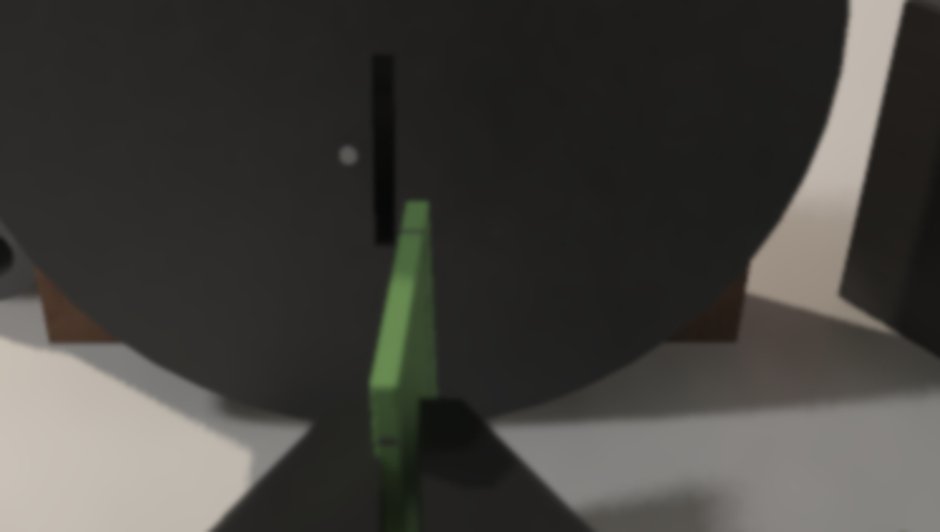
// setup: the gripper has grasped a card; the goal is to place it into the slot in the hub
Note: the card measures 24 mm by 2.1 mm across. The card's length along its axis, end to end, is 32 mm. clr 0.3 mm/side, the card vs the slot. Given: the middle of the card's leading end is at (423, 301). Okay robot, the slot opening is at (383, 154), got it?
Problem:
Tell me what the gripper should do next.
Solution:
Tilt the card's back end 6° right, pivoting on its leading end. Twist it 3° clockwise, as seen from its back end. Shift the card 4.3 mm left and 6.8 mm closer to the camera. Then slide it straight in.
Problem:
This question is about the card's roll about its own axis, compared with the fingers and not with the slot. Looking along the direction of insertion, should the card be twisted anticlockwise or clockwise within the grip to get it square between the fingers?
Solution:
clockwise
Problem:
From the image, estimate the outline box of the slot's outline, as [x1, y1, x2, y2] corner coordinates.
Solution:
[371, 53, 395, 246]
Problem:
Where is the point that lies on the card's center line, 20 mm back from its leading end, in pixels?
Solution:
(404, 416)
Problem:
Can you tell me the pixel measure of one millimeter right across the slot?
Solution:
8.6
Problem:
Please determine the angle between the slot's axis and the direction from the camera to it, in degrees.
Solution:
26
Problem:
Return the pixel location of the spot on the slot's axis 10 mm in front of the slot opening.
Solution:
(383, 194)
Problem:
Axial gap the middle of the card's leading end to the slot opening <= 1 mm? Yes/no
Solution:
no
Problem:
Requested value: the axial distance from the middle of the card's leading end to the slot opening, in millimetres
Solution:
21.4
